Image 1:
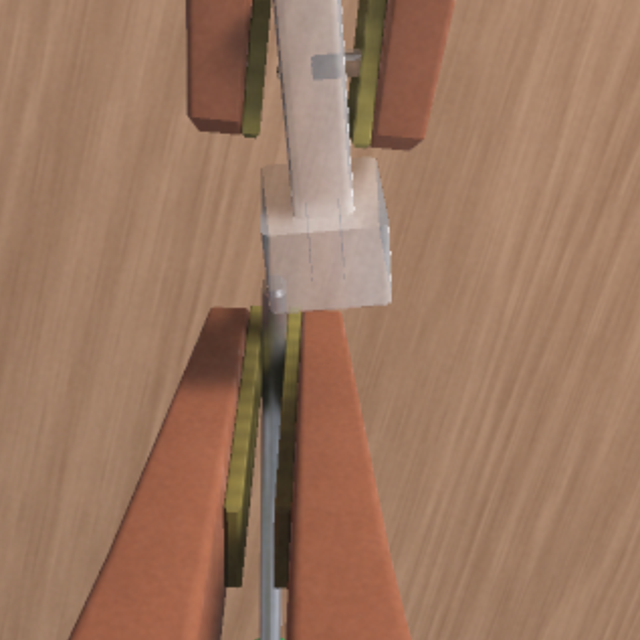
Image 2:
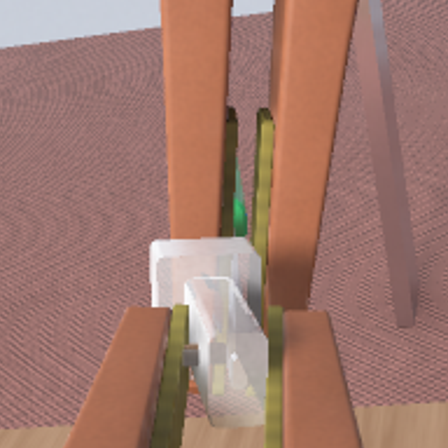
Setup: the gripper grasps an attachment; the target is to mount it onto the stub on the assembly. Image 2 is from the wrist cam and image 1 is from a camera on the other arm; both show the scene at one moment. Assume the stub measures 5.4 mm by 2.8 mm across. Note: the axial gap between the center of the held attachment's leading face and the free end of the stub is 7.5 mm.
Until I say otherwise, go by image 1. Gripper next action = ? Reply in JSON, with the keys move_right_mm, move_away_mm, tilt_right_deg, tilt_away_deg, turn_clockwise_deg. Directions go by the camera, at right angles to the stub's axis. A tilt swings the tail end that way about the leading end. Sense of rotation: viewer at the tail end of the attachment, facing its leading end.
{"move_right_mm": -5.5, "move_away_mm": 13.3, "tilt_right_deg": 6, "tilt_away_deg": 8, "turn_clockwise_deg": 0}
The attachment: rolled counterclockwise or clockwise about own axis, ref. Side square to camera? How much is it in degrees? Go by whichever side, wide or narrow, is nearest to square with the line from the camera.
0 deg
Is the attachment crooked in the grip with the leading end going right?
Yes
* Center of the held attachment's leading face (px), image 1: (327, 271)
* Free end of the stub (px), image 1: (274, 282)
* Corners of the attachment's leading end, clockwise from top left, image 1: (269, 239), (379, 230), (393, 306), (269, 316)
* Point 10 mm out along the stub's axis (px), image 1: (275, 198)
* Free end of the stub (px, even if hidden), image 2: (240, 373)
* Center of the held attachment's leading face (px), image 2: (200, 297)
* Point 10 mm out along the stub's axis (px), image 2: (244, 411)
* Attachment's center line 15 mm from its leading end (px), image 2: (217, 335)
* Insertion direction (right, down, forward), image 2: [-0.07, -0.34, 0.94]
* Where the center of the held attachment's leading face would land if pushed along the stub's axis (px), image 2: (199, 273)
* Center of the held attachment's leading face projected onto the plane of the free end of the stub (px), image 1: (325, 339)
